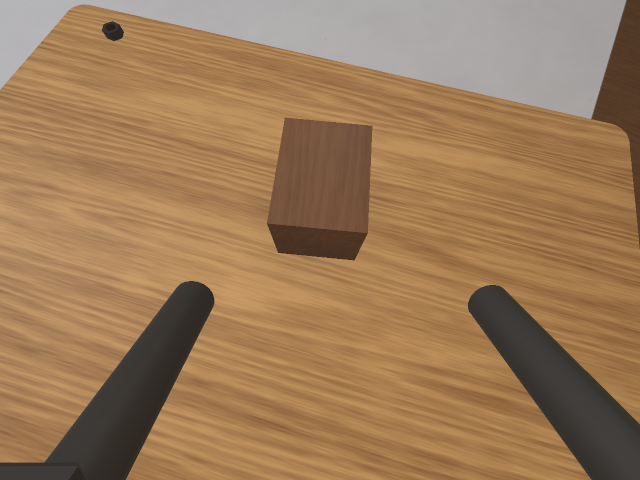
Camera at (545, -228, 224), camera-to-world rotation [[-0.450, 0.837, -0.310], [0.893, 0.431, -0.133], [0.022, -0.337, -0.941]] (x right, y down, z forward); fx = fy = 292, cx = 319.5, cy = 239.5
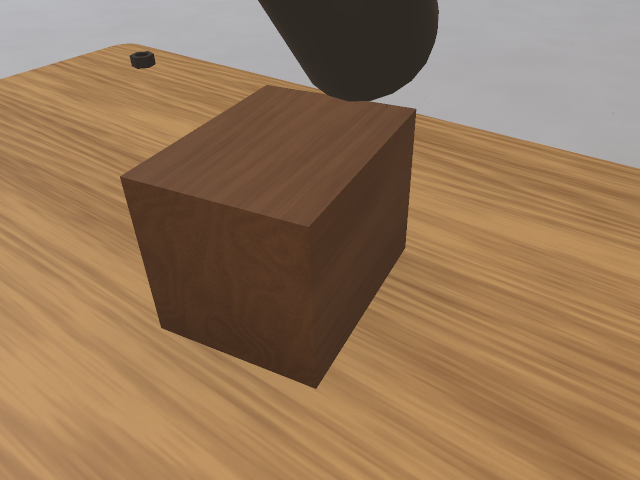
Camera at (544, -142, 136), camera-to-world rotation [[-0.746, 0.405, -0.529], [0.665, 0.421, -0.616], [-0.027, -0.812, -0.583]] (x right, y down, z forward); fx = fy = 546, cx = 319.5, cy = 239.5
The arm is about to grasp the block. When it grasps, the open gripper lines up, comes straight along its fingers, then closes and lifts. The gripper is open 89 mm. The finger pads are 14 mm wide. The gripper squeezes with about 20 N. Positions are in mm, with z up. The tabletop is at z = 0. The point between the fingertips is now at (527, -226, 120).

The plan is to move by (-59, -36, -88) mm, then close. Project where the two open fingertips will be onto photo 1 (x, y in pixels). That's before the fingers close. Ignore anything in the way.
(258, 217) and (382, 219)

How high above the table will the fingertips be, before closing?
33 mm

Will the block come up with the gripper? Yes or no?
Yes
